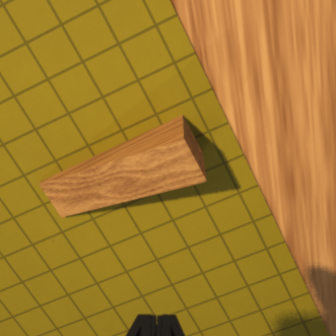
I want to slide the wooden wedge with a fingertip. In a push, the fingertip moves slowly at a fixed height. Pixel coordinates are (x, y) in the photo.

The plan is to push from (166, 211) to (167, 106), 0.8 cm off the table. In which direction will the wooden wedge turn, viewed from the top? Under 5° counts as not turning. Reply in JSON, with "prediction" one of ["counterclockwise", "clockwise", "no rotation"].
{"prediction": "counterclockwise"}
